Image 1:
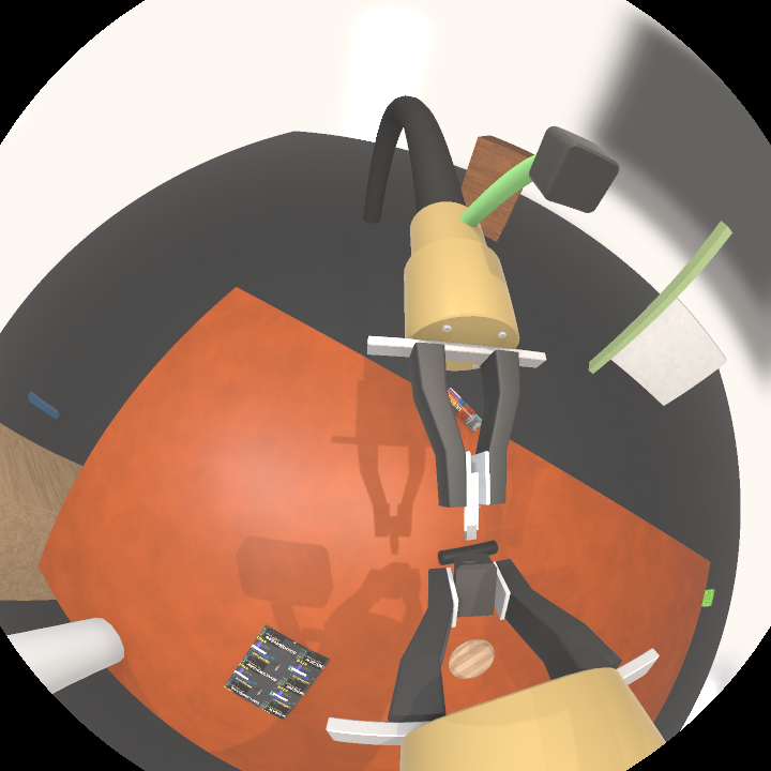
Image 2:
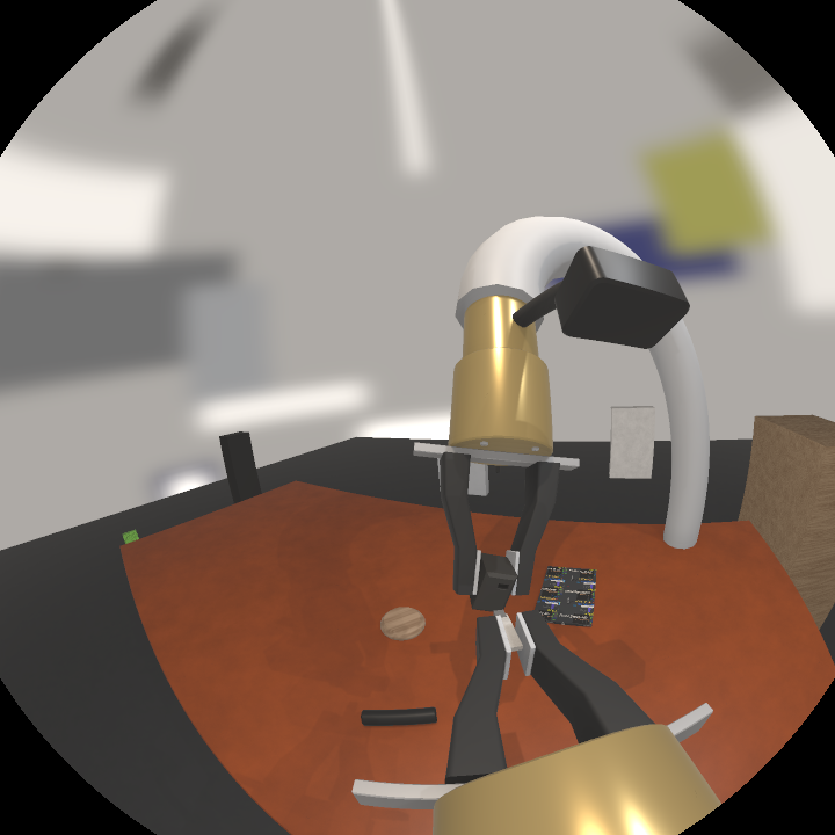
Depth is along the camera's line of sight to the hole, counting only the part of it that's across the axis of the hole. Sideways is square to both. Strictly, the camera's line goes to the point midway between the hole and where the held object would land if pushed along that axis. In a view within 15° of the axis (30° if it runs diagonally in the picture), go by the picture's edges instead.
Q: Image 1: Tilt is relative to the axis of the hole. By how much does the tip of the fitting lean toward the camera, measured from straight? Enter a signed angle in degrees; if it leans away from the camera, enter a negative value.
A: -6°

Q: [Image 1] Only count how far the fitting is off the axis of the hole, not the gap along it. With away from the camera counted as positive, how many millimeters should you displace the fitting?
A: -12 mm

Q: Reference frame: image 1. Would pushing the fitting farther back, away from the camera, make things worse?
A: Yes

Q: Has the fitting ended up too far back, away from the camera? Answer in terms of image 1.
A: Yes
